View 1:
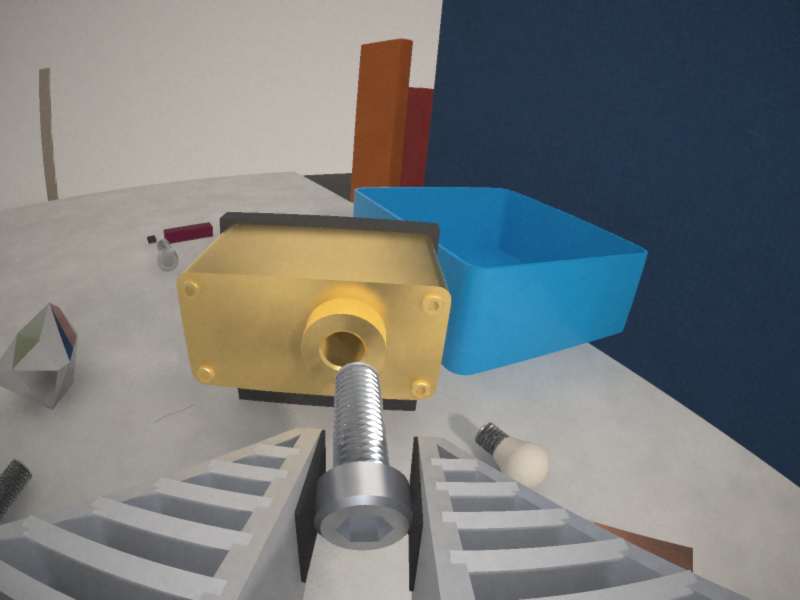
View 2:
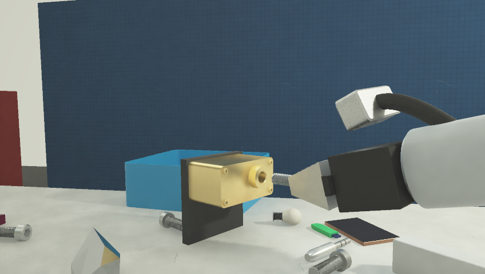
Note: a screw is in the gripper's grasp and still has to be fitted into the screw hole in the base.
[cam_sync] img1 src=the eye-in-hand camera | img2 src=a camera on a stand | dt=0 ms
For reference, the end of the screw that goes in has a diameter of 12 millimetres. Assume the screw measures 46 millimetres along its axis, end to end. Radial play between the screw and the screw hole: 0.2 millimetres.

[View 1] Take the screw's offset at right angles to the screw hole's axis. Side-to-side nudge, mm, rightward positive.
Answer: -5 mm
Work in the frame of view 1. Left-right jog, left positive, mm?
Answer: 5 mm
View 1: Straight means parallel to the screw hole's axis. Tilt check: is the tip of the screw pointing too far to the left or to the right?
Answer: left
